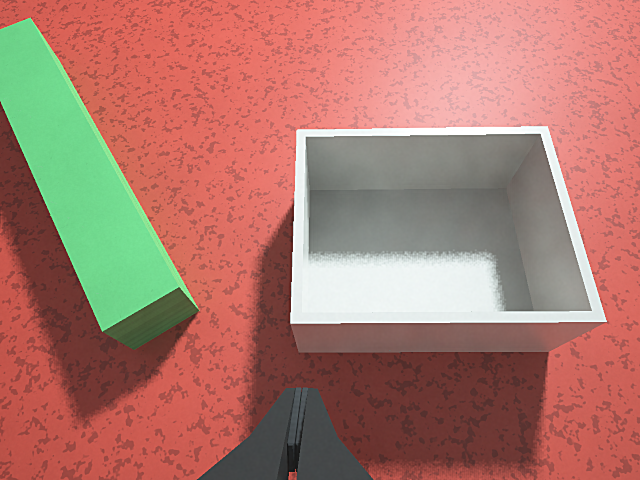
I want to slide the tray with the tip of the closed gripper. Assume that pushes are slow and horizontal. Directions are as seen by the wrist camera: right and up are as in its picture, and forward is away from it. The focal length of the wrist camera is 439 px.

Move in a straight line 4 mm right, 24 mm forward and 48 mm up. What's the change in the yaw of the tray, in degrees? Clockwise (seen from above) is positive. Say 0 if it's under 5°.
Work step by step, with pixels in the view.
The push goes from (302, 399) to (315, 258).
In the view, it goes mostly up.
The center of mass is at (420, 245). Projected to the push's height, it's at (429, 223).
The push's line passes left of the center of mass.
Pushing up, left of the center of mass, turns it clockwise.
Answer: 19

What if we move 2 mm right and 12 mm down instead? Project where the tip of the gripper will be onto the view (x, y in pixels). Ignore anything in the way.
(308, 434)

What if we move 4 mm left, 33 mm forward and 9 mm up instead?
(294, 350)

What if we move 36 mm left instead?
(198, 399)

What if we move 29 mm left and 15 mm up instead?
(217, 354)
